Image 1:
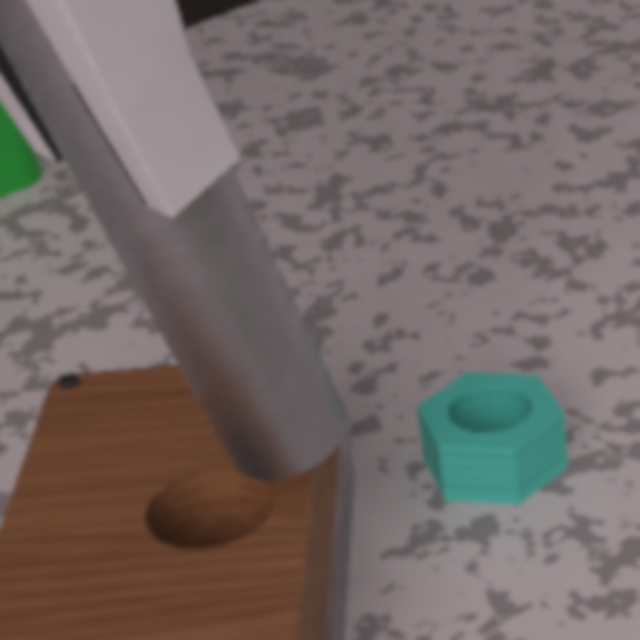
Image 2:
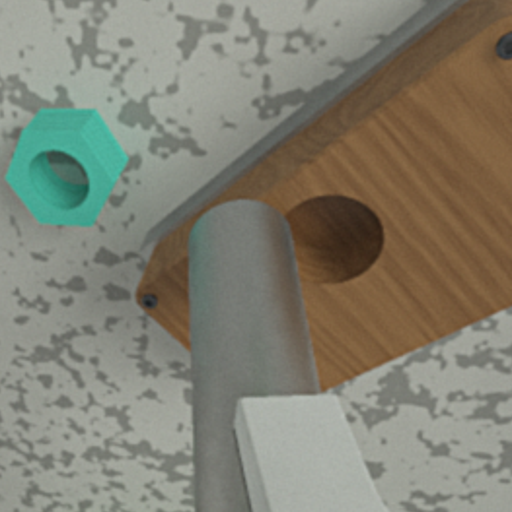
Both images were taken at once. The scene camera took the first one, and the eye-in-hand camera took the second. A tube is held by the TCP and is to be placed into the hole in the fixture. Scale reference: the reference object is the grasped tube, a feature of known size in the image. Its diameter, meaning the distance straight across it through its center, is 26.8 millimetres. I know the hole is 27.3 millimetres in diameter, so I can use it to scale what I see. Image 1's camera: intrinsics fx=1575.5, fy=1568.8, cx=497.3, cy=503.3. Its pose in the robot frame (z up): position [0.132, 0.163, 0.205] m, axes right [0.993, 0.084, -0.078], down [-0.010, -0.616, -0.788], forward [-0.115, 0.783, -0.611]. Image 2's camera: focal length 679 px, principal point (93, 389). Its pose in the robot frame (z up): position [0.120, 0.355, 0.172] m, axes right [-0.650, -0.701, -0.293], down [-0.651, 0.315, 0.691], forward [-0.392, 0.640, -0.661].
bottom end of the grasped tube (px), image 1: (289, 436)
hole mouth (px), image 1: (210, 507)
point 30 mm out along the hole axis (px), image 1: (181, 387)
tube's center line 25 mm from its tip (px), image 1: (244, 347)
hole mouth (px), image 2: (328, 241)
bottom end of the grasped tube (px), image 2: (238, 243)
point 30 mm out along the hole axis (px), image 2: (319, 311)
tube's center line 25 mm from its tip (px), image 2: (245, 307)
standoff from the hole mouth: 5.8 mm
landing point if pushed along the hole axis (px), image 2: (242, 231)
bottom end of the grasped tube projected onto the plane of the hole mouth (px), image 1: (293, 457)

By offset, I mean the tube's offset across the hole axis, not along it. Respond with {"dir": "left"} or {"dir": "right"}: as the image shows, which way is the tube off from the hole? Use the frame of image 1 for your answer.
{"dir": "right"}

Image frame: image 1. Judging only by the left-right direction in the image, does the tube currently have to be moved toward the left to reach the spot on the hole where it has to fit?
Yes

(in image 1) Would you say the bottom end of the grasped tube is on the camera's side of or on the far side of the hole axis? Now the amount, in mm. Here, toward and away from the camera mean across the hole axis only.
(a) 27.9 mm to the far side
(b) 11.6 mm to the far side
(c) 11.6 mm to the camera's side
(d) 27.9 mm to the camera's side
b

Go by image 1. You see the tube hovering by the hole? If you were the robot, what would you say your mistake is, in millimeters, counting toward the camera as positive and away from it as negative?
-11.6 mm

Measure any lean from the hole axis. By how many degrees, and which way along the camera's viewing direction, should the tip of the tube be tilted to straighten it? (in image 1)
3° toward the camera

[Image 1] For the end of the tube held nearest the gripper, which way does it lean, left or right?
left

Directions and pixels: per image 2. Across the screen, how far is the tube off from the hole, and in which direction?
22.4 mm to the left

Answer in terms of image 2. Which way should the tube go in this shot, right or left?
It should go right.
